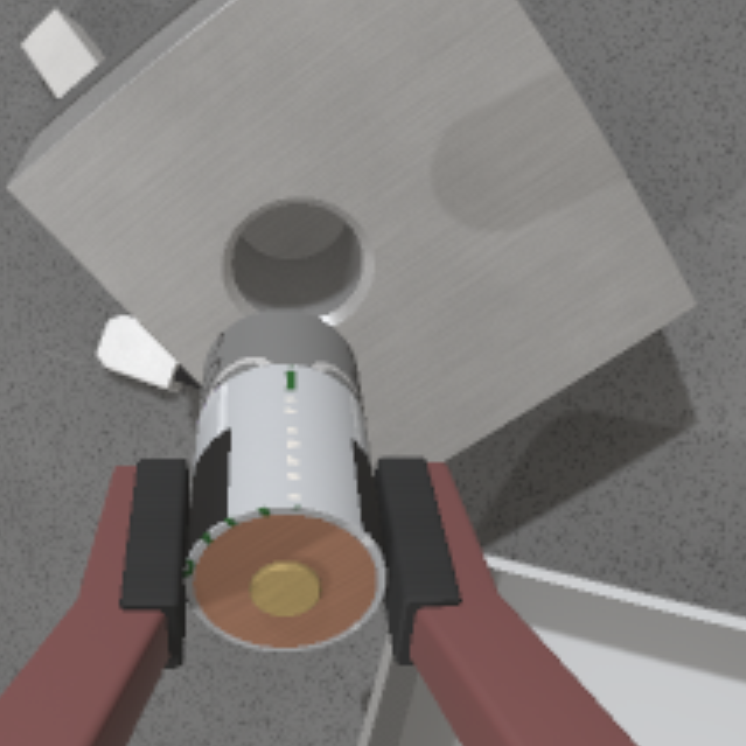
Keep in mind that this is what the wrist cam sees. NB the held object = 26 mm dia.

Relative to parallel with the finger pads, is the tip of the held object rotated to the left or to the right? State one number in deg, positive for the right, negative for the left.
2
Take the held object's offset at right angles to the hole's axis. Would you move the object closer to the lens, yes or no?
Yes
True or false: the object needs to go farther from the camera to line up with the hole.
False
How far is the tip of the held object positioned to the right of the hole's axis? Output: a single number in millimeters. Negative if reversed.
-5.1
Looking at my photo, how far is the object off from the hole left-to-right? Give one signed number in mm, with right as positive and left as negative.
-5.1 mm
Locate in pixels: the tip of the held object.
[280, 376]
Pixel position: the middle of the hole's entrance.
[298, 268]
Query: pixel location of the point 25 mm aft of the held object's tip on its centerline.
[282, 467]
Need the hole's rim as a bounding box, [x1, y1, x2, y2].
[231, 207, 364, 326]
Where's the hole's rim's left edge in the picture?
[232, 274]
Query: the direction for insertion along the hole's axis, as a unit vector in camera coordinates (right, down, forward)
[0.01, -0.60, 0.80]
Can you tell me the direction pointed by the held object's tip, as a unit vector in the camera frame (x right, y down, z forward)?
[0.03, -0.60, 0.80]
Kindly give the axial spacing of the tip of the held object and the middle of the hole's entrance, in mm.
37.6
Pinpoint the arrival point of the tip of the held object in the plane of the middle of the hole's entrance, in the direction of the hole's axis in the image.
[273, 278]
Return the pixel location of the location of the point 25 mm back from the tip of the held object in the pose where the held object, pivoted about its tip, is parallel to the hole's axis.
[286, 466]
